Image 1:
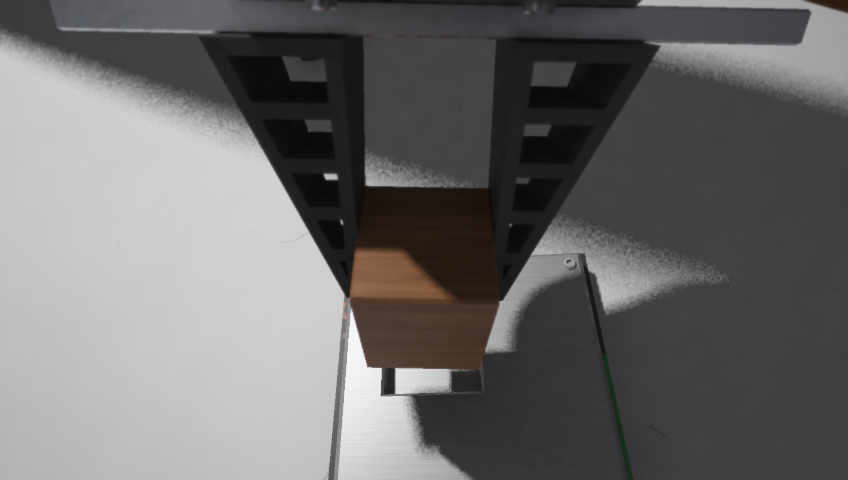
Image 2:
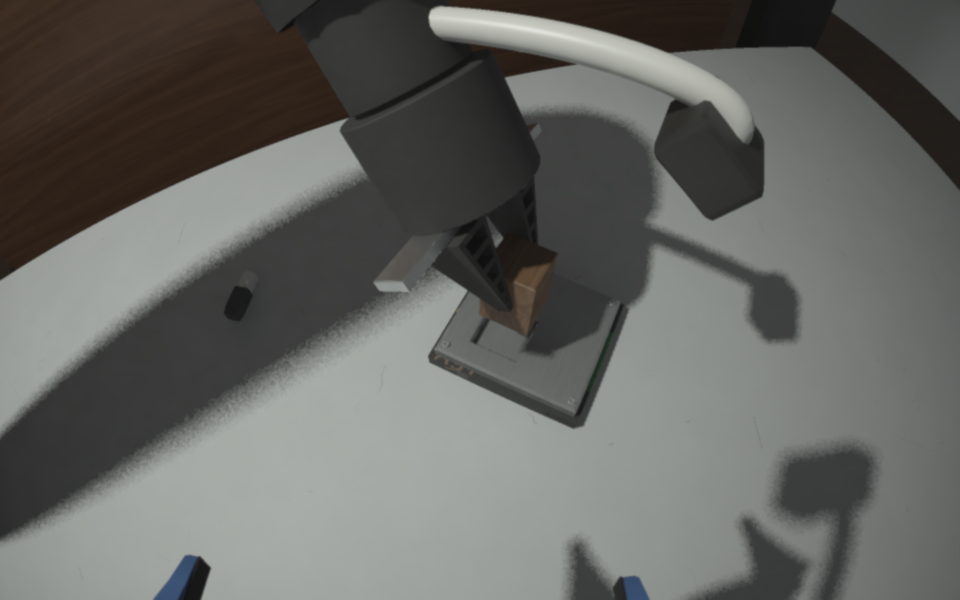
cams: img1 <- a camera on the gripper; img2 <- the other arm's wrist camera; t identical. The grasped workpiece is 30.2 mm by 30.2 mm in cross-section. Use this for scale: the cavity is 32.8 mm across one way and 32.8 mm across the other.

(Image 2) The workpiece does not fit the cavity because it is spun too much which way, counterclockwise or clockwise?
clockwise
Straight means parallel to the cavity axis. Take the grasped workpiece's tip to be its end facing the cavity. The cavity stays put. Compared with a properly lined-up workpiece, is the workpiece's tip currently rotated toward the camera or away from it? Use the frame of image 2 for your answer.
The tip is rotated 6° toward the camera.
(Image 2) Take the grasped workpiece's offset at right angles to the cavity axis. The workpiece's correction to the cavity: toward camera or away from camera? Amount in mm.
Away from camera, 1.0 mm.
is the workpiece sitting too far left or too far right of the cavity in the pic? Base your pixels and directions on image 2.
too far right
